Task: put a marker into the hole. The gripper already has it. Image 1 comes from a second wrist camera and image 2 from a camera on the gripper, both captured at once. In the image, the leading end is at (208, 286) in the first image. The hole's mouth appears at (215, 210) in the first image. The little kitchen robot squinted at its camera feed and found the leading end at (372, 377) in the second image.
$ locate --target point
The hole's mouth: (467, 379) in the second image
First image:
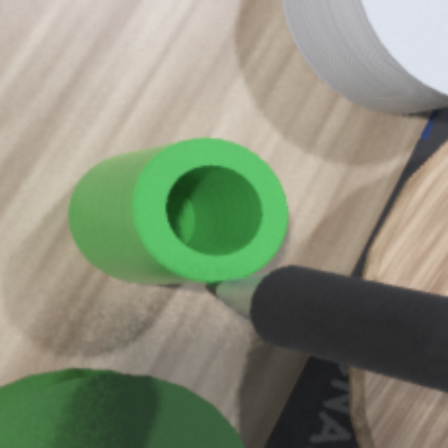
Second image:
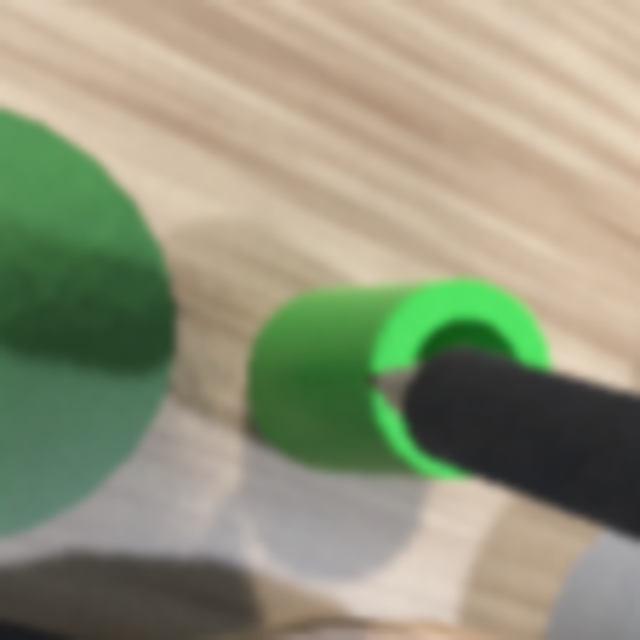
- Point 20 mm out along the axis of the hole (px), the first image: (272, 204)

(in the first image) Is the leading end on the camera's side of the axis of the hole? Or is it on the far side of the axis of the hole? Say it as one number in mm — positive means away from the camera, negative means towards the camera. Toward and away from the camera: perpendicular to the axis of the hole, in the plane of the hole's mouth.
-3

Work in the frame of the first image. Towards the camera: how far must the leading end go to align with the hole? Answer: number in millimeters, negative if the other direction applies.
-3
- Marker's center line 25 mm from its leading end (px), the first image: (302, 309)
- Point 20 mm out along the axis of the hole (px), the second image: (570, 379)

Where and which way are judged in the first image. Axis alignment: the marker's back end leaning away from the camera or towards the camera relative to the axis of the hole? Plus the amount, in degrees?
6° away
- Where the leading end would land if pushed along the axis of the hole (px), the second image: (366, 378)
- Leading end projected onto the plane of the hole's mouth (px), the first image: (205, 286)

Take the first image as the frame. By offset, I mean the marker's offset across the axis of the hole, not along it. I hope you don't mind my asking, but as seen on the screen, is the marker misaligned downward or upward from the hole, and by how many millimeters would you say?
Downward, 12 mm

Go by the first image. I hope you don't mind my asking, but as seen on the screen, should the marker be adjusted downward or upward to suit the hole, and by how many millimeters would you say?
Upward, 12 mm

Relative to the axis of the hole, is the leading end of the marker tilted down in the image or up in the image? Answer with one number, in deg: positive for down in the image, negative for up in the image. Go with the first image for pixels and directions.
-8

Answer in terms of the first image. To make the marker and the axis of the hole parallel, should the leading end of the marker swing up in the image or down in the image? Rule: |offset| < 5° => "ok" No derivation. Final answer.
Down
